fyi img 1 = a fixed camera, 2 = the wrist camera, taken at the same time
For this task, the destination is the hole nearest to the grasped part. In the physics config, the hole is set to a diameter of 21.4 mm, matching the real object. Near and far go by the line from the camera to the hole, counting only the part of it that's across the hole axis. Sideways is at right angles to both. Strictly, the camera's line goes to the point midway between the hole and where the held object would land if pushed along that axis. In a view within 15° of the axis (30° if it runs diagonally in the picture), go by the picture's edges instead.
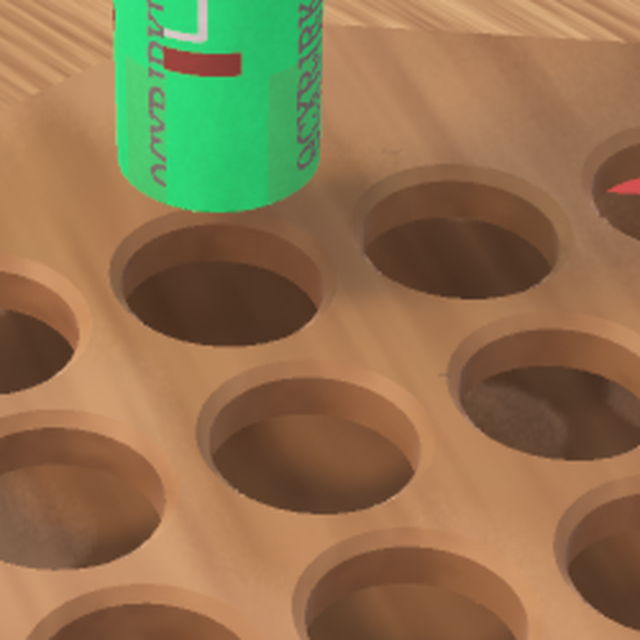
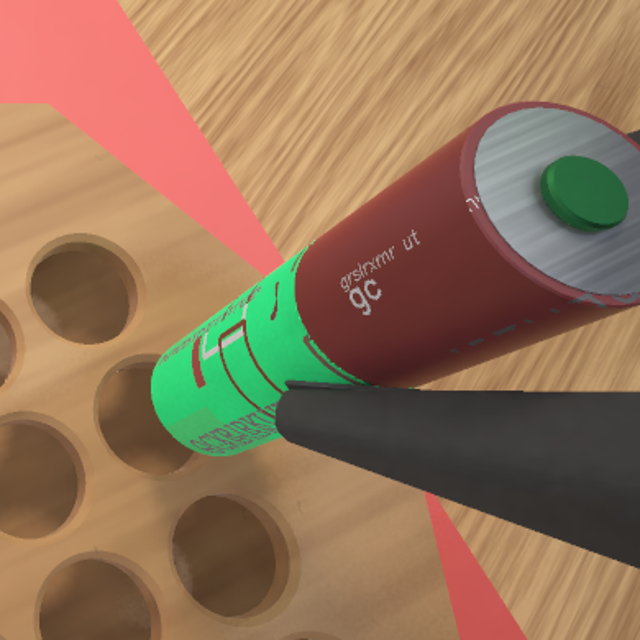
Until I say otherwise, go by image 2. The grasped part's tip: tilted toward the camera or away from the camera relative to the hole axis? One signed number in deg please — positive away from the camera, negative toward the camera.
-3
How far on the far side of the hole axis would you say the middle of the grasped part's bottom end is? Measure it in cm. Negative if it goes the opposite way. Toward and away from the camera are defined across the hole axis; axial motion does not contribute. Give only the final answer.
0.51
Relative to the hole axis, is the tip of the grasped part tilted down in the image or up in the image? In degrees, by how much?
down, 2°
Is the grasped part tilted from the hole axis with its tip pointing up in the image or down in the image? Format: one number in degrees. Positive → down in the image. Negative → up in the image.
2
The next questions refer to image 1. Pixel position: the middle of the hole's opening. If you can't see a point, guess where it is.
[223, 275]
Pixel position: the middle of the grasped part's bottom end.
[218, 157]
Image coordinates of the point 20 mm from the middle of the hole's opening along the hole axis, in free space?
[231, 113]
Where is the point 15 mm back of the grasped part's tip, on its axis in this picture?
[218, 28]
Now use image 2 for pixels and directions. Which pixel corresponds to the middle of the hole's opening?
[156, 415]
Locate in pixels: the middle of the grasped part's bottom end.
[209, 396]
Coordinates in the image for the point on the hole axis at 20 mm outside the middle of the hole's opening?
[204, 392]
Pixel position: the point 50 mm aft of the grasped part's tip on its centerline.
[416, 284]
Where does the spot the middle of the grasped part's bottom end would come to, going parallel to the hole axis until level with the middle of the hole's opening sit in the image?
[182, 408]
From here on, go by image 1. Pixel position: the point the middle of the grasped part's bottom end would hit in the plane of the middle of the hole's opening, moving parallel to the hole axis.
[214, 245]
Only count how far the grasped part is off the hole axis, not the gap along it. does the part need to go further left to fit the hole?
no
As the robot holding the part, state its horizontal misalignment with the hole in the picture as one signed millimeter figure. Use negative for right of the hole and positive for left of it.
+1.1 mm
